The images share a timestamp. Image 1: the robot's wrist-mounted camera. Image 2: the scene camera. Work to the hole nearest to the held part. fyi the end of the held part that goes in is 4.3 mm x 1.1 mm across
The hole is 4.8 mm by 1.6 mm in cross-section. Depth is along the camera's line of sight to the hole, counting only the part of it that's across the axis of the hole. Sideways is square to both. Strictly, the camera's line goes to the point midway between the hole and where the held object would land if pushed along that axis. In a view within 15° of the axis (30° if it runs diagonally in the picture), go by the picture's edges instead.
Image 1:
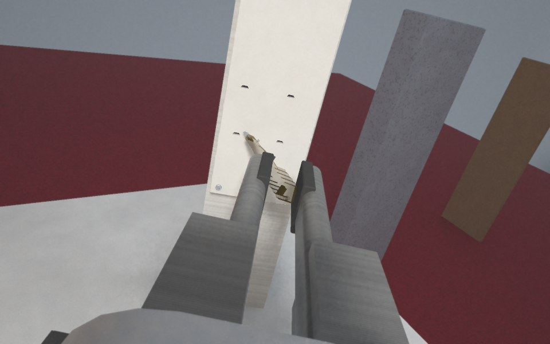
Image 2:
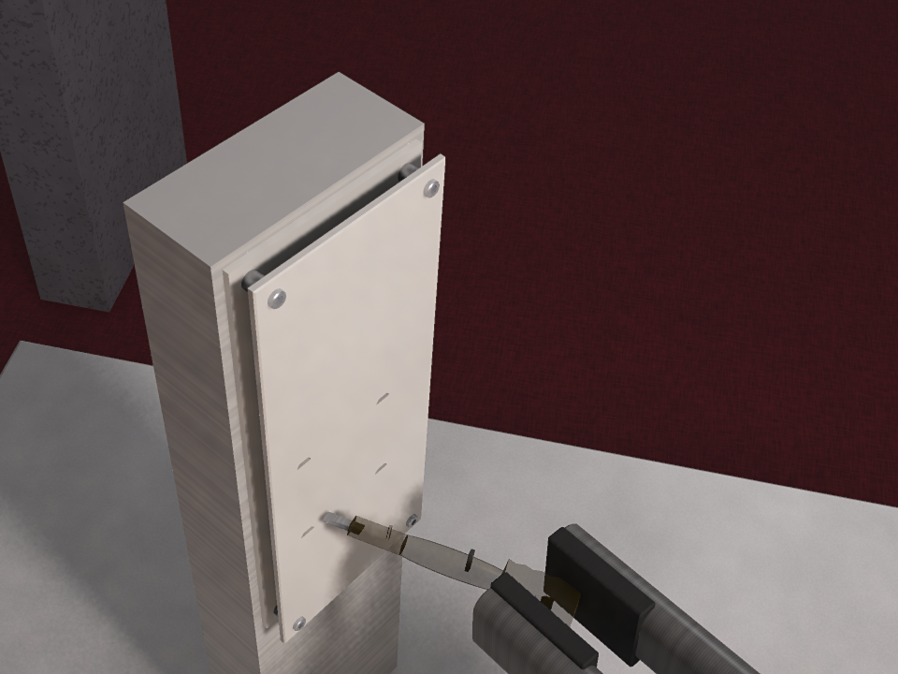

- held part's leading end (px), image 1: (246, 132)
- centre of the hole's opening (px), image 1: (236, 133)
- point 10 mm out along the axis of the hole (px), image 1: (235, 139)
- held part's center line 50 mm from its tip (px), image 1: (274, 173)
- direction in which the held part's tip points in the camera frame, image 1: [-0.37, -0.52, 0.77]
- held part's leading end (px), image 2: (325, 515)
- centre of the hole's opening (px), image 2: (307, 531)
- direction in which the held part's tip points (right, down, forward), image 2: [-0.93, -0.32, 0.19]
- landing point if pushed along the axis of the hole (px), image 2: (322, 513)
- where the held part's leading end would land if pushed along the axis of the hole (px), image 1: (246, 132)
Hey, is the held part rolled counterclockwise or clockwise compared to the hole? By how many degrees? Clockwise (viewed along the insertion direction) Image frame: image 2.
Hard to tell from this view: probably between 46 degrees clockwise and 17 degrees clockwise. A closer look or another angle would help.
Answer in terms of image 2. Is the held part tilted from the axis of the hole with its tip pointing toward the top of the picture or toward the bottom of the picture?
down
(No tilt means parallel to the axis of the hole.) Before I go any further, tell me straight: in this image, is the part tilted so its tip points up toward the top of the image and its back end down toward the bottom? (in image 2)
No
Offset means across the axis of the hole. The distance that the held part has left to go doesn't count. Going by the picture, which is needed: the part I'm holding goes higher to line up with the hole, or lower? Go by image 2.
lower
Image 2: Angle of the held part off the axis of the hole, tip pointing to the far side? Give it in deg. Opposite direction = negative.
-10
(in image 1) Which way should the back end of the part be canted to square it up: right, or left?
It should be canted left.
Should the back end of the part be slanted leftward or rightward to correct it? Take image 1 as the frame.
It should be slanted leftward.
